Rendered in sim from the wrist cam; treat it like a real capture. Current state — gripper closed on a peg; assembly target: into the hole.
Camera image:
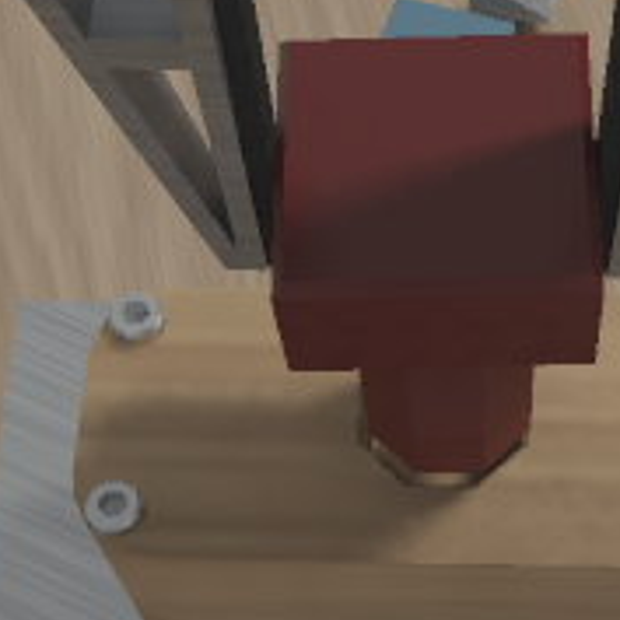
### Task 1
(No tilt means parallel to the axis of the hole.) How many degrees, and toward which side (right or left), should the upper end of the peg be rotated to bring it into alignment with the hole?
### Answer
1.7° to the right
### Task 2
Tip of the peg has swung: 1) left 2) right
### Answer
2
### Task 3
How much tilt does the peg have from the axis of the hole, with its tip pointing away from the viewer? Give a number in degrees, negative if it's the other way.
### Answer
0.7
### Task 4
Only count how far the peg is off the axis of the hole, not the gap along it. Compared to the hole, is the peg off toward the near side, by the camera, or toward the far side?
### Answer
Toward the near side, 2 mm.
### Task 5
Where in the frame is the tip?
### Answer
(449, 404)
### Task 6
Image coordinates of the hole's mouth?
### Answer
(443, 413)
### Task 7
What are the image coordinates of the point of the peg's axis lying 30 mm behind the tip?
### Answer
(436, 189)
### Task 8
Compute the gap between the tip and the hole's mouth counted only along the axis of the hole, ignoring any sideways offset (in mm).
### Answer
4 mm
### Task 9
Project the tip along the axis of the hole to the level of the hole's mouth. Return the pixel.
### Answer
(449, 426)
